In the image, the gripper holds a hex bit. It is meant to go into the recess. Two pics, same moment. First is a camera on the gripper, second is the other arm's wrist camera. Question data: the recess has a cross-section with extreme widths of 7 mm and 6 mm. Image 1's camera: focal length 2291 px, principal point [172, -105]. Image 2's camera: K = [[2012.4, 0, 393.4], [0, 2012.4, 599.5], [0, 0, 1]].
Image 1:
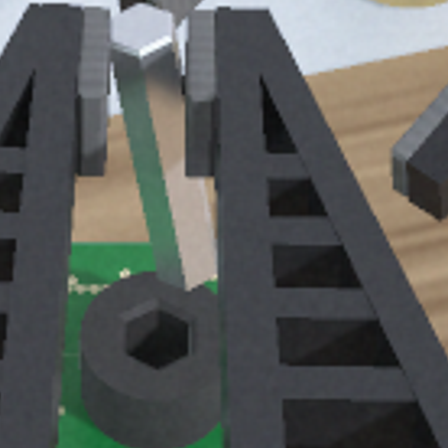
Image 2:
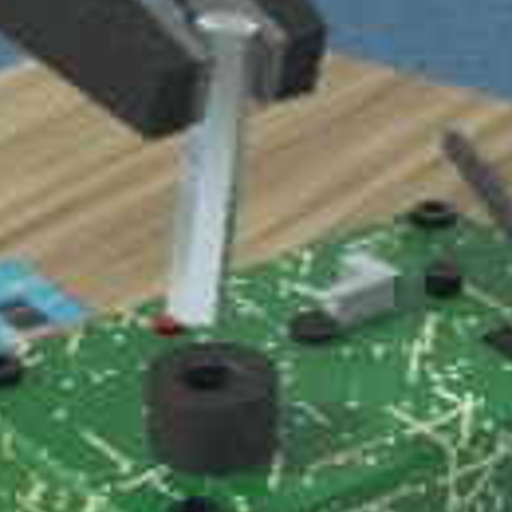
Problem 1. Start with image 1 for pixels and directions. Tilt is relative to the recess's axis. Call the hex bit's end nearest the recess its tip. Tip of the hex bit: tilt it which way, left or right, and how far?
9° to the left
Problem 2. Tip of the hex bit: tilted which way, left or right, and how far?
9° to the right
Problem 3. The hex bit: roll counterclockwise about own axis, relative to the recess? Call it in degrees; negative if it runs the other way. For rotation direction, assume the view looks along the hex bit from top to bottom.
0
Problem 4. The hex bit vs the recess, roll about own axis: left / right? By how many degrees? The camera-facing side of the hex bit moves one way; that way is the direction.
0°
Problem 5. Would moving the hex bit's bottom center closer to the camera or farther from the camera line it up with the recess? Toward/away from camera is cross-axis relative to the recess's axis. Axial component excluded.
closer
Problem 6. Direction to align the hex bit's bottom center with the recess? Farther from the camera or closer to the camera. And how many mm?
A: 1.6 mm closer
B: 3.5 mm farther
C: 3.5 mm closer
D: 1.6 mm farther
A
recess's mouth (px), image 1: [157, 334]
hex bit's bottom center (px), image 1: [188, 266]
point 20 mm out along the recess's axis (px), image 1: [161, 200]
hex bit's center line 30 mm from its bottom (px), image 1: [142, 39]
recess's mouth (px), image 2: [210, 374]
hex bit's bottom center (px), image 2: [195, 317]
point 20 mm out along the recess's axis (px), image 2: [203, 204]
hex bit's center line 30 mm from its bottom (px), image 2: [226, 36]
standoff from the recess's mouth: 8.5 mm
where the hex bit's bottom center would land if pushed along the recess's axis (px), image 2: [198, 387]
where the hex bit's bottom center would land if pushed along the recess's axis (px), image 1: [185, 321]
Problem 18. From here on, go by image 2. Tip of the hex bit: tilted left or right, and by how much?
Left by 8°
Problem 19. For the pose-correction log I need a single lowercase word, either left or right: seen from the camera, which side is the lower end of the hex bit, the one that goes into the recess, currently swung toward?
left
